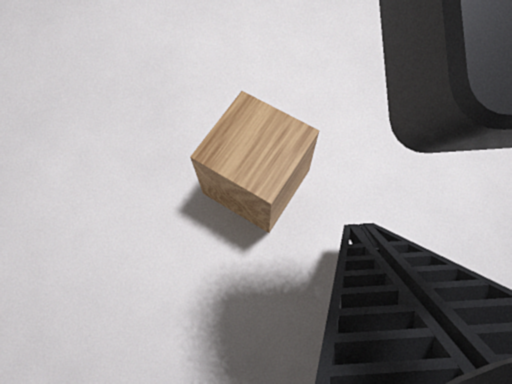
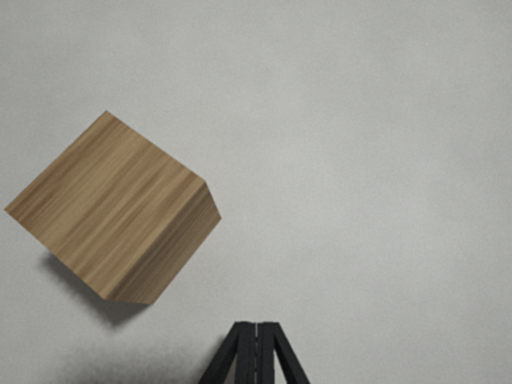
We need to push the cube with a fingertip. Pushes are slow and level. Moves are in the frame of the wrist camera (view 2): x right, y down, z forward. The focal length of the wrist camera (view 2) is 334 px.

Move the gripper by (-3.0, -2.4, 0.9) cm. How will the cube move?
It slides along with almost no turn.

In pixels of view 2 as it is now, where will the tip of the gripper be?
(162, 242)
